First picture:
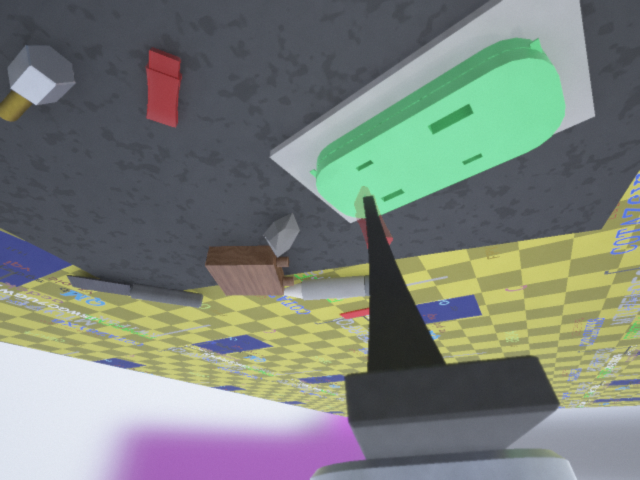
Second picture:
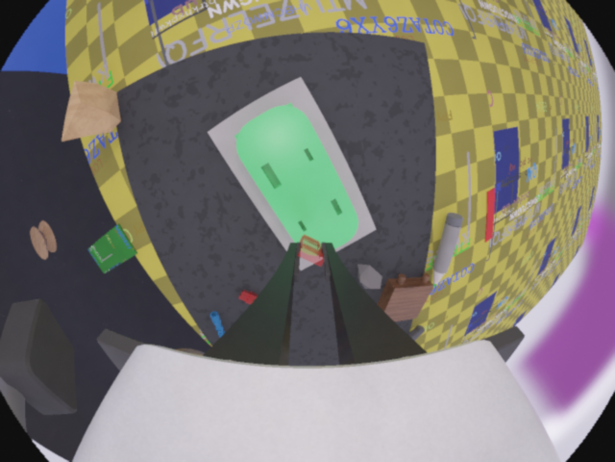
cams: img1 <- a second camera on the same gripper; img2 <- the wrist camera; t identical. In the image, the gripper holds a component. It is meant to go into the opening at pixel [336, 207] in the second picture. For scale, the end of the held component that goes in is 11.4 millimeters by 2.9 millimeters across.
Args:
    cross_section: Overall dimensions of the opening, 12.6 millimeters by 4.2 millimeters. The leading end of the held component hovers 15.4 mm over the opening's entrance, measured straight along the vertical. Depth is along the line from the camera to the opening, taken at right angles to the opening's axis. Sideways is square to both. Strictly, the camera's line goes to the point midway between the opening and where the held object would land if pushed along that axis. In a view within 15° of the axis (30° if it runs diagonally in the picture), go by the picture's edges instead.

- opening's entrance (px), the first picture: (392, 195)
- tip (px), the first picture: (360, 195)
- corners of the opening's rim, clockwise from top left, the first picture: (380, 198), (401, 188), (404, 192), (384, 202)
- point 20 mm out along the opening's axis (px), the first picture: (396, 225)
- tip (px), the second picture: (310, 239)
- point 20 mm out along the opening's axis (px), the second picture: (344, 217)
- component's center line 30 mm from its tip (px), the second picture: (311, 254)
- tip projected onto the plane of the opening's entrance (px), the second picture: (307, 229)
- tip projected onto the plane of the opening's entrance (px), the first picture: (358, 171)

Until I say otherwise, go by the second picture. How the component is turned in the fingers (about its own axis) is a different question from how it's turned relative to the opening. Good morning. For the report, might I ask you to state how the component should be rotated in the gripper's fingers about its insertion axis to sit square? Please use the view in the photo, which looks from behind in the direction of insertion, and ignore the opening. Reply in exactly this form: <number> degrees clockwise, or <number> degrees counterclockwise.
26.2 degrees counterclockwise

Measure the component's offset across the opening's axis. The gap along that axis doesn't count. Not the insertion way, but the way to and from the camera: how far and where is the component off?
5.2 mm too far from the camera

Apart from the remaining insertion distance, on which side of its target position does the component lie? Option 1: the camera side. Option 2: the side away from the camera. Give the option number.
2

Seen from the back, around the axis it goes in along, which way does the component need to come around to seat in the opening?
Clockwise

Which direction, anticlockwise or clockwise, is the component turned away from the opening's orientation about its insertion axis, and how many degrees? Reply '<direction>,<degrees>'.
anticlockwise,34.5

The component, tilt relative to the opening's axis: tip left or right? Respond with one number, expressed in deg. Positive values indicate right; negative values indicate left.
1.3

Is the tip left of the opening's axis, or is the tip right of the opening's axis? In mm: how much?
left, 26.4 mm

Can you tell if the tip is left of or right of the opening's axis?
left

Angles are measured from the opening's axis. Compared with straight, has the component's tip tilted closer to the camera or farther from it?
Farther from the camera.

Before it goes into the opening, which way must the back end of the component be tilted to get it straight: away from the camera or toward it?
The back end must be tilted 14.1° away from the camera.

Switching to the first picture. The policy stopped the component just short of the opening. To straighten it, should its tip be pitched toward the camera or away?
Its tip should be pitched toward the camera.

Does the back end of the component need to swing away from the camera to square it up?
Yes
